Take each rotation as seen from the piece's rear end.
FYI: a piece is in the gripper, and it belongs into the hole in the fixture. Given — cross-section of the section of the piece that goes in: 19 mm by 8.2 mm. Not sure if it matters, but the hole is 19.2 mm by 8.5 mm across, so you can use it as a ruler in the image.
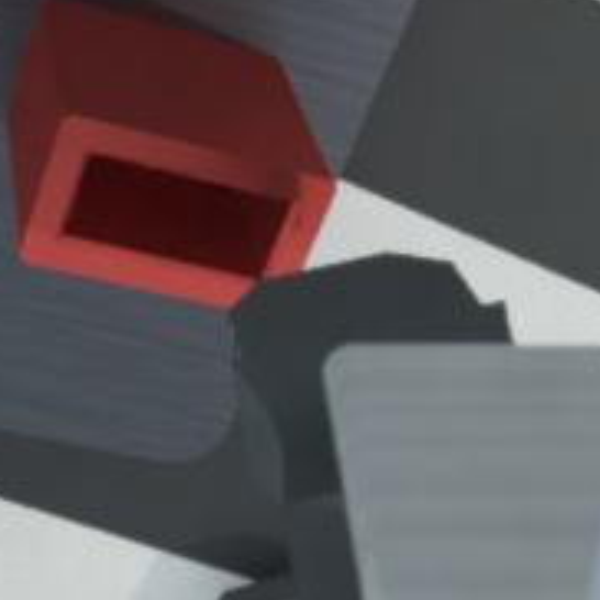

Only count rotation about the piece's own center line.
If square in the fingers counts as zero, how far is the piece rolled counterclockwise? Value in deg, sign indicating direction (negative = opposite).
10
